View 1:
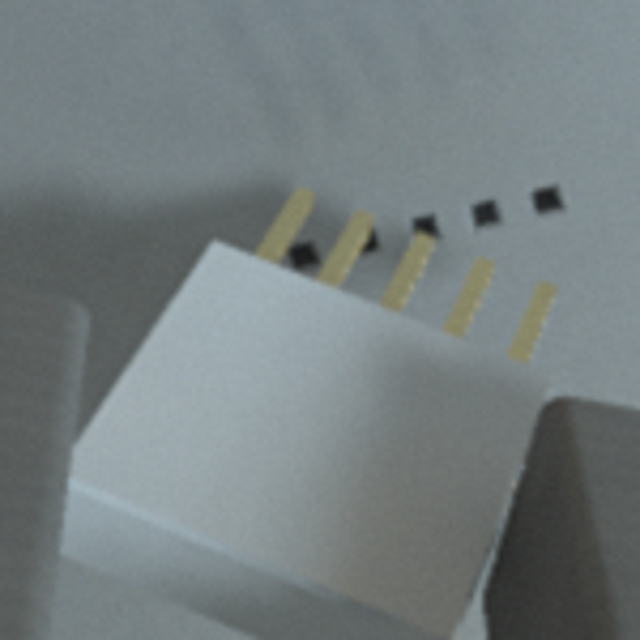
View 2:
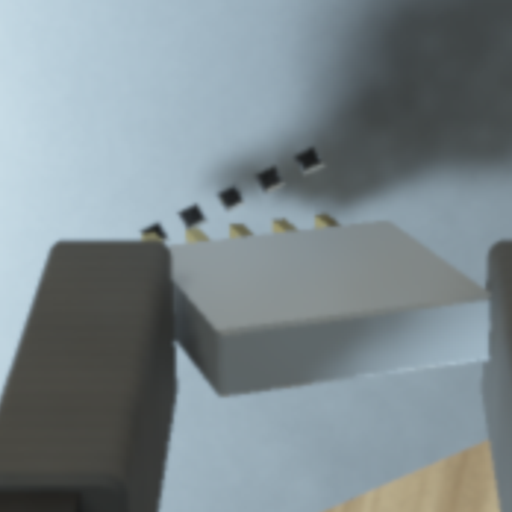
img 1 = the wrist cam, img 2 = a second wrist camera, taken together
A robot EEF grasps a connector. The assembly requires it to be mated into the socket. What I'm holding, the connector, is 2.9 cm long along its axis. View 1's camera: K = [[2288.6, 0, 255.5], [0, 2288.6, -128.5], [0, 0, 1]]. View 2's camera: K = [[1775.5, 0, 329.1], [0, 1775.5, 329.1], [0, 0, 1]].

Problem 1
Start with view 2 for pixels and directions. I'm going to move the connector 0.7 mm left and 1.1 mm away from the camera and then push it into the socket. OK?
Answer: No. That move goes the wrong way. Swing the connector's tail end 17 degrees left and 11 degrees away from the camera, pivoting on its leading end. Turn it 27 degrees counterclockwise, as seen from its tail end. Shift the connector 0.7 mm left and 1.1 mm toward the camera. Then push it straight in.
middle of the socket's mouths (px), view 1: (423, 229)
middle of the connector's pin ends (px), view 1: (424, 243)
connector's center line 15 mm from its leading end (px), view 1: (338, 406)
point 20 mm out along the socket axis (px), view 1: (452, 438)
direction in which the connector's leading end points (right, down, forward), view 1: [0.34, -0.39, 0.85]
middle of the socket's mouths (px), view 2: (231, 198)
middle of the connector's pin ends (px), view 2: (235, 230)
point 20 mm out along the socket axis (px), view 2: (217, 311)
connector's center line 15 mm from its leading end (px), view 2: (293, 284)
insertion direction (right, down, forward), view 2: [0.00, -0.46, 0.89]
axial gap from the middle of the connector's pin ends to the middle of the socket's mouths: 3.6 mm
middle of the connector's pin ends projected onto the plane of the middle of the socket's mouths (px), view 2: (237, 211)
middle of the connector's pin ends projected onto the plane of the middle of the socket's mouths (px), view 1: (419, 210)
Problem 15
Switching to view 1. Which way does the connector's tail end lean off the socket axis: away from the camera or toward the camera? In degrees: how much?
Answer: 1 degree away
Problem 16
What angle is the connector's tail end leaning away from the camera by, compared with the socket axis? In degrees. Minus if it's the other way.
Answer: 1
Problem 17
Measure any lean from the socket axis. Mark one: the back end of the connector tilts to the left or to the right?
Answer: left
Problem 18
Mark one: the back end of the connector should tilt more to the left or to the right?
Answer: right
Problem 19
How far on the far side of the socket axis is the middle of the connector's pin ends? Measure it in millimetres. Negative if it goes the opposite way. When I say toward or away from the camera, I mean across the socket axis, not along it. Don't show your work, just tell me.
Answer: -1.3
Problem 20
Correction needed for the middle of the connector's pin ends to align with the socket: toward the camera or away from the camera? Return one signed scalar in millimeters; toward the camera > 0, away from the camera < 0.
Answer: -1.3
